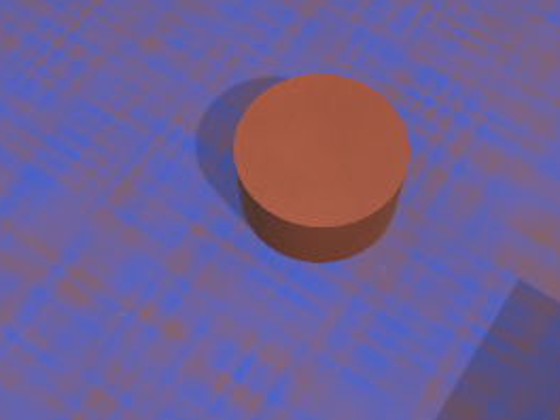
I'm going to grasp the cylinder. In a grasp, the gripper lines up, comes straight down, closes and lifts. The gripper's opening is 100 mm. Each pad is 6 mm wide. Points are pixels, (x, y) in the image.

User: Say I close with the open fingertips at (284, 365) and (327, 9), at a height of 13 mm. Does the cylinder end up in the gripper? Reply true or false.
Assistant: true
